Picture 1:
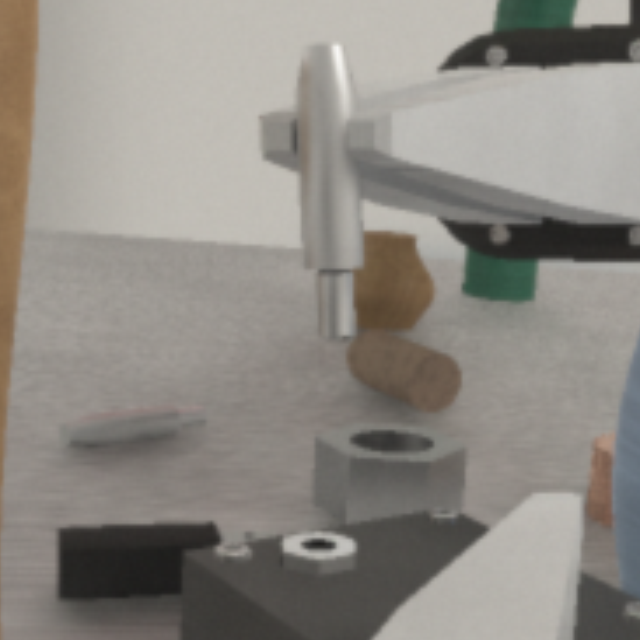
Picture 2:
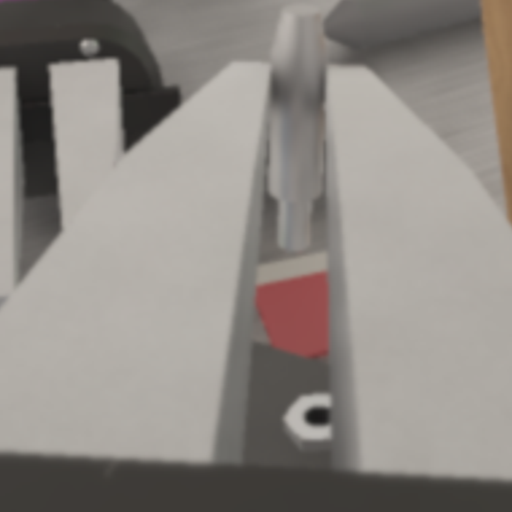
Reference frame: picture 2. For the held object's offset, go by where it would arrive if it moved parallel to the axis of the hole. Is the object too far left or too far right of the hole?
left

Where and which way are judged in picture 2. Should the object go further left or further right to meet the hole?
right

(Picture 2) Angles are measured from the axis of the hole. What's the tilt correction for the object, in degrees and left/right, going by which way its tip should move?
6° right

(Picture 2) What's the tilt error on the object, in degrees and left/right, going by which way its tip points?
6° left

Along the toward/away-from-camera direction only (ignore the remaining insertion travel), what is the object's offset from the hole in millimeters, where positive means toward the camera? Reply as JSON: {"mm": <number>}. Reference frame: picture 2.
{"mm": -2}
